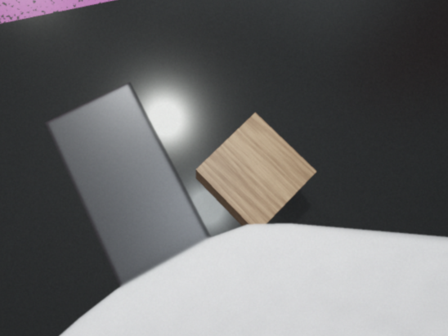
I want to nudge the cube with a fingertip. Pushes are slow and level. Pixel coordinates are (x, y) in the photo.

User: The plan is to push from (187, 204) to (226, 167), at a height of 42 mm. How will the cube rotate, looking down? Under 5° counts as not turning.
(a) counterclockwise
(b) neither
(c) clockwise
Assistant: c
